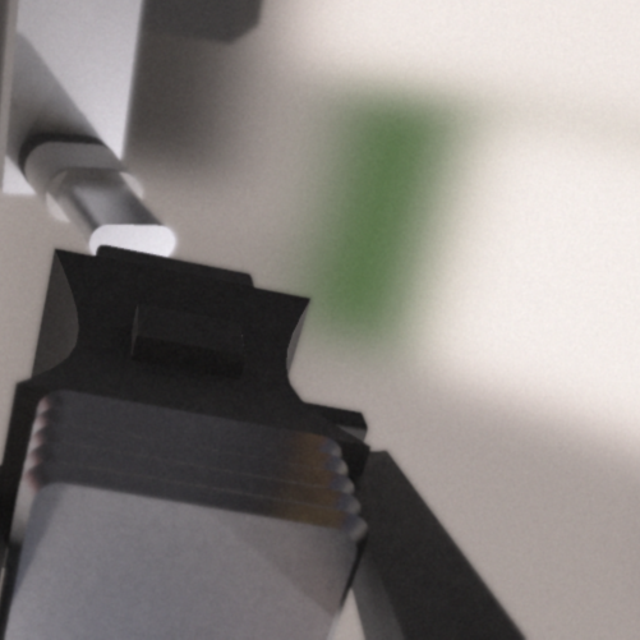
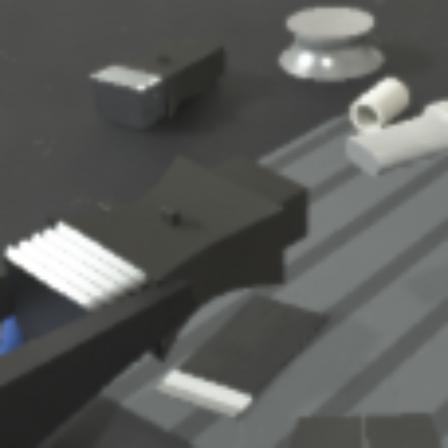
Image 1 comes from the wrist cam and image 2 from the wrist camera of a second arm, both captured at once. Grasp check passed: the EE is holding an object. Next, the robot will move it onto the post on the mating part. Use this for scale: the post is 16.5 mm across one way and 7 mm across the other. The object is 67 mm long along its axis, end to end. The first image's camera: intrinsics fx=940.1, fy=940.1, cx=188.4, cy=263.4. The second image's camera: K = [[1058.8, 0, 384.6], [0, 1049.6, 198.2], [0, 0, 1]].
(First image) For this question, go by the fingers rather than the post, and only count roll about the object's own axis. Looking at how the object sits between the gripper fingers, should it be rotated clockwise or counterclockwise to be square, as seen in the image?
Counterclockwise
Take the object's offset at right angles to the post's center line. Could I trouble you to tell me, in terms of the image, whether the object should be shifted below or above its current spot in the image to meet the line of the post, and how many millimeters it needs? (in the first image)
Below, 2 mm
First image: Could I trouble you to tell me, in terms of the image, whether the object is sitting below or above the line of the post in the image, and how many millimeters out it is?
Above, 2 mm
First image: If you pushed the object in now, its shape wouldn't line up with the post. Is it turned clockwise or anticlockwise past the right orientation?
It's turned clockwise past it.
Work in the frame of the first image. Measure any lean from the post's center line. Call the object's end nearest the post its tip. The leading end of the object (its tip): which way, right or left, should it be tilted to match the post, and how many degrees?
Left, 18.1°
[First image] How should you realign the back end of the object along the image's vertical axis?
Tilt it down
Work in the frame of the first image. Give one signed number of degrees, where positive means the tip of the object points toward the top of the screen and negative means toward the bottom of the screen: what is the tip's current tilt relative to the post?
-2.9
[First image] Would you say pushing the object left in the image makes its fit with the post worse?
Yes
